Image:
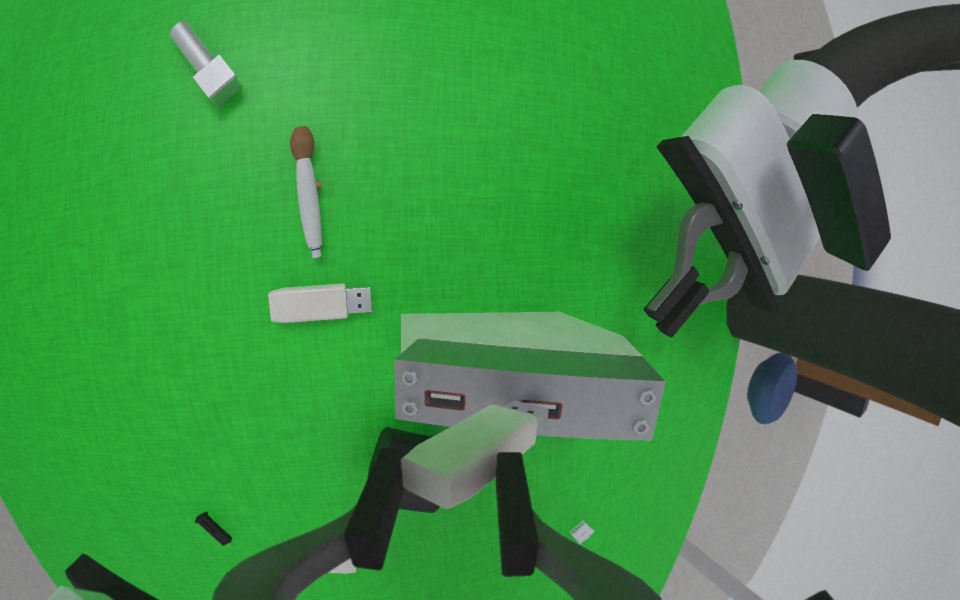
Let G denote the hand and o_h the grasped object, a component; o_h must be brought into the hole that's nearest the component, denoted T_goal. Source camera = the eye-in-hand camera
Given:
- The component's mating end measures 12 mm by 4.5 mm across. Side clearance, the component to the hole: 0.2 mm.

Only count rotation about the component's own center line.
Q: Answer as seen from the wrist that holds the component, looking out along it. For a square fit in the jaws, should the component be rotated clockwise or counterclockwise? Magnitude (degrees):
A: 1° counterclockwise
